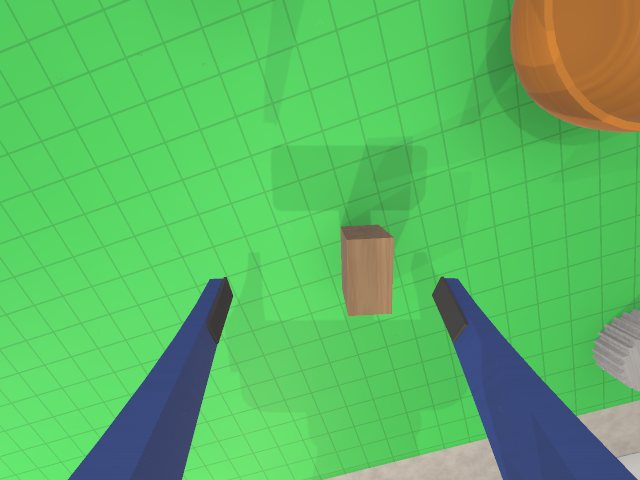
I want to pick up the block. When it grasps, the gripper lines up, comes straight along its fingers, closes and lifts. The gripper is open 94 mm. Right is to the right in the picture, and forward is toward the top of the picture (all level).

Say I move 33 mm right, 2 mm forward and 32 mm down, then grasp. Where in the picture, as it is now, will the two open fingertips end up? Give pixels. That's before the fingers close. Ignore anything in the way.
(306, 258) and (466, 258)

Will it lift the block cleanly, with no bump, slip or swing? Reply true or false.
true

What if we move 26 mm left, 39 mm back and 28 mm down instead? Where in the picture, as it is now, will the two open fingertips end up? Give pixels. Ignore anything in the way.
(209, 325) and (364, 324)

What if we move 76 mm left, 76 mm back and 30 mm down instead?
(138, 374) and (284, 373)

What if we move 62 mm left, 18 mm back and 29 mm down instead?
(143, 293) and (305, 292)

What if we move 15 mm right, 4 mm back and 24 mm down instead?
(273, 273) and (441, 273)
